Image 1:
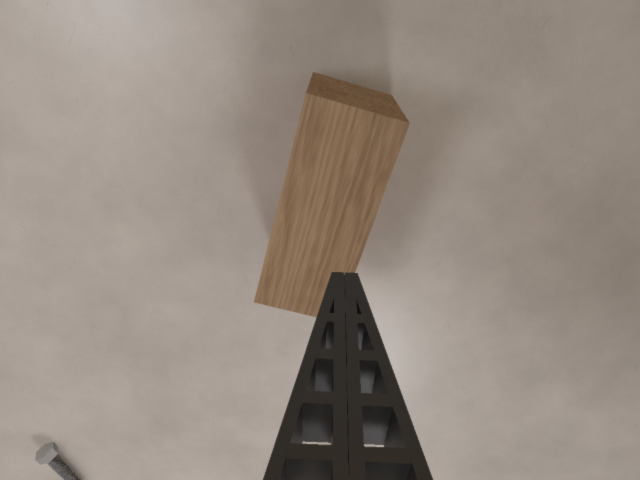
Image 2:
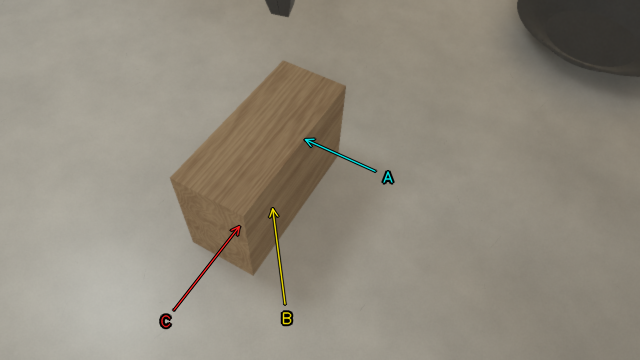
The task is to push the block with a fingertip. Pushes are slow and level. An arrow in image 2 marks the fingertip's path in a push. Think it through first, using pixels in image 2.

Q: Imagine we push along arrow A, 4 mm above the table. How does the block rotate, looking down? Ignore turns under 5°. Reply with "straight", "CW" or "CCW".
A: Center of mass: (268, 164)
Path: (375, 171) to (305, 139)
Looking along the push, its line passes 54 mm right of the center of mass.
Pushing on the right turns it counterclockwise.
Answer: CCW
